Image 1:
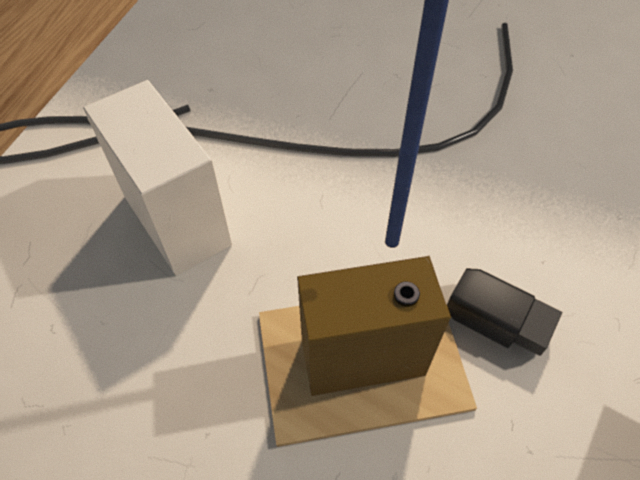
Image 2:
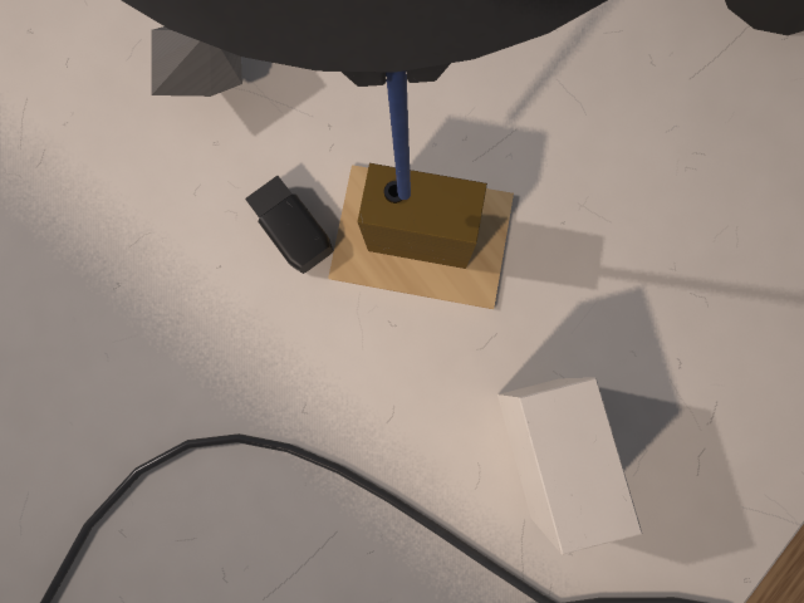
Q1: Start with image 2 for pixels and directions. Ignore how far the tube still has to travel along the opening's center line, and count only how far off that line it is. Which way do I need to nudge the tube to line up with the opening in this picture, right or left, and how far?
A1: Left, 4 mm
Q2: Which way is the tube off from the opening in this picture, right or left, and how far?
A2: Right, 4 mm
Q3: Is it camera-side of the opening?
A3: Yes.
